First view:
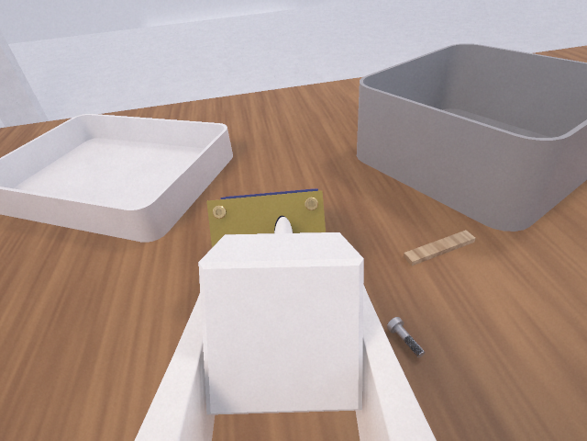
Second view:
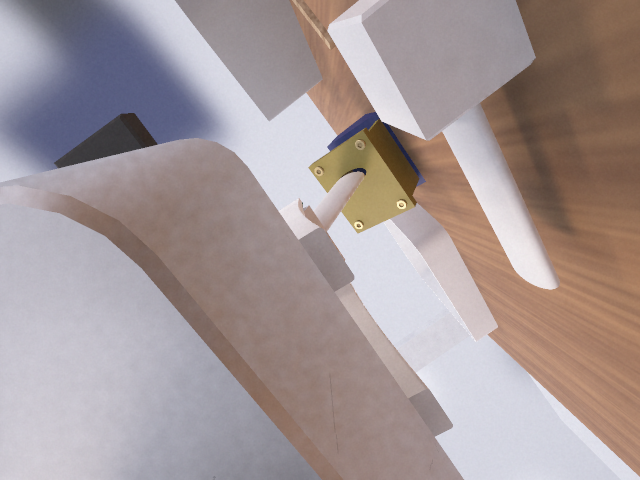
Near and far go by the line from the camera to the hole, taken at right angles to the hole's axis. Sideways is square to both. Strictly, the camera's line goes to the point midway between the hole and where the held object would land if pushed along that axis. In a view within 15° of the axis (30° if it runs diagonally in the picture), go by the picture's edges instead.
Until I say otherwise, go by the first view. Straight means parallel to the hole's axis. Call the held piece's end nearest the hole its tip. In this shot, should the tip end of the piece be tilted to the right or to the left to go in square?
It should be tilted to the right.
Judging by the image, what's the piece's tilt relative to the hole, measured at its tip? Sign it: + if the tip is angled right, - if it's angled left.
-1.6°
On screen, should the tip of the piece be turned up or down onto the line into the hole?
down
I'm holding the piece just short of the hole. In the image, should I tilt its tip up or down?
Down
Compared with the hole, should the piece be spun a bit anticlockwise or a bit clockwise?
anticlockwise
